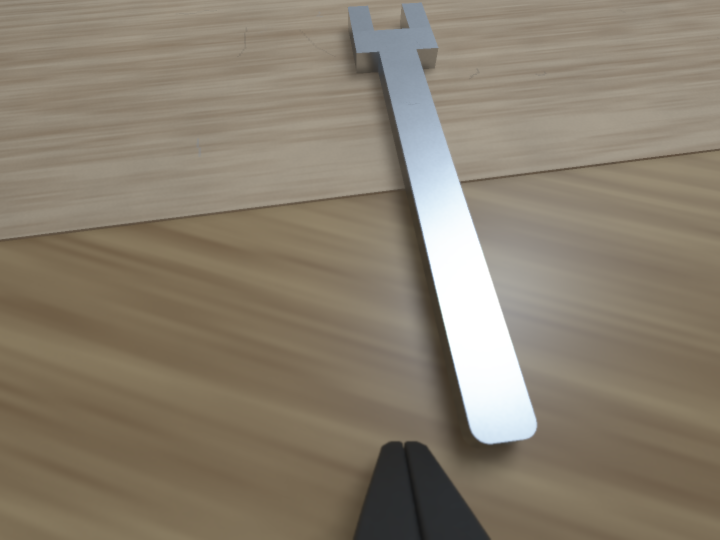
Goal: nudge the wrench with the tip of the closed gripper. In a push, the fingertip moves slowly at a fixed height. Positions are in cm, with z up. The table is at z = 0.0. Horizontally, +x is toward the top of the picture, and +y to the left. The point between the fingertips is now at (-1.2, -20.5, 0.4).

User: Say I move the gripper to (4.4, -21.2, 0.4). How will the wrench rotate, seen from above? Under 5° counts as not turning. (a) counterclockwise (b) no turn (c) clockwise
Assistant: b

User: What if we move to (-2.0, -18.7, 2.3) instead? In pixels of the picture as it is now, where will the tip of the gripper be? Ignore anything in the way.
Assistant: (309, 487)
